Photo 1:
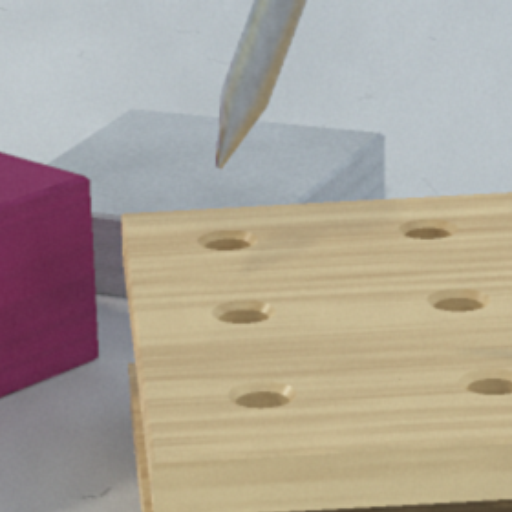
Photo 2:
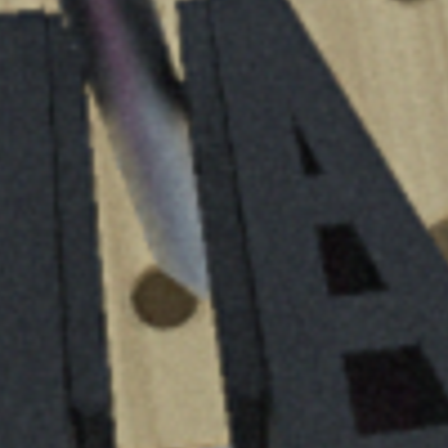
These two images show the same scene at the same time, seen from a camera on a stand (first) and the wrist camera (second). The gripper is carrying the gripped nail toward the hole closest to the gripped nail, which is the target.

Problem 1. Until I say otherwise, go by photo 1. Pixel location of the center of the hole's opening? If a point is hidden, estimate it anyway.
[243, 311]

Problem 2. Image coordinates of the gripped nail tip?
[218, 167]

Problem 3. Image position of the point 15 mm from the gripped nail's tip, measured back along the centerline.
[267, 36]

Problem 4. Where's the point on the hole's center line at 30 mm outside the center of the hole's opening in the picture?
[236, 51]

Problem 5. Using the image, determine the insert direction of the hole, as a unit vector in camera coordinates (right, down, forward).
[0.04, 0.90, 0.44]

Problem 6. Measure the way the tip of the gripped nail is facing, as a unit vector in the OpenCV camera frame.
[-0.34, 0.89, 0.29]

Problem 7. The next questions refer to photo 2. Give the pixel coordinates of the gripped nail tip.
[207, 296]

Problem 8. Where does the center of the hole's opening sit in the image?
[164, 295]

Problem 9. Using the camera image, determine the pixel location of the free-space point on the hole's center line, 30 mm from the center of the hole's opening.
[161, 247]

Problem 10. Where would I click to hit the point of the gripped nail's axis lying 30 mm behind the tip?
[129, 67]

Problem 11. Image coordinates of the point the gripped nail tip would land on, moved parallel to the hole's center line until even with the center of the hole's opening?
[204, 320]

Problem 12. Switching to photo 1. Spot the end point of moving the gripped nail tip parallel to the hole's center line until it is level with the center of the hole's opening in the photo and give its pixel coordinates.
[223, 322]

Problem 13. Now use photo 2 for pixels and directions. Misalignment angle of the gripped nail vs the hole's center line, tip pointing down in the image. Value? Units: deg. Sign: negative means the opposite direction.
21

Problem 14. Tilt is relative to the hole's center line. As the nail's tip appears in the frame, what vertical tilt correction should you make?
Tip tilted up

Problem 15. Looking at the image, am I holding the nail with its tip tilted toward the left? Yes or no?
No

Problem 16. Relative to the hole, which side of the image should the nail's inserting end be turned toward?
Left

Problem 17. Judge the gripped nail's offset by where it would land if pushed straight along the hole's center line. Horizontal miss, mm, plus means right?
3.2 mm

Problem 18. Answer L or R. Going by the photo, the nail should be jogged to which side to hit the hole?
L

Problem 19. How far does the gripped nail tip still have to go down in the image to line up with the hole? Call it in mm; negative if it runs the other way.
-2.1

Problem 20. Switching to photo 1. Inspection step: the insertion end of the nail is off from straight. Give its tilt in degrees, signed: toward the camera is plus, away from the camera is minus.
8°

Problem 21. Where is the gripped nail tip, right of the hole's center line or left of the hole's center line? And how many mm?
left, 2.3 mm

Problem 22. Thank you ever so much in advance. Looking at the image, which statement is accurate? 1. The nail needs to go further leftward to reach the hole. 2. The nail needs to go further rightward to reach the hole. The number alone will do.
2
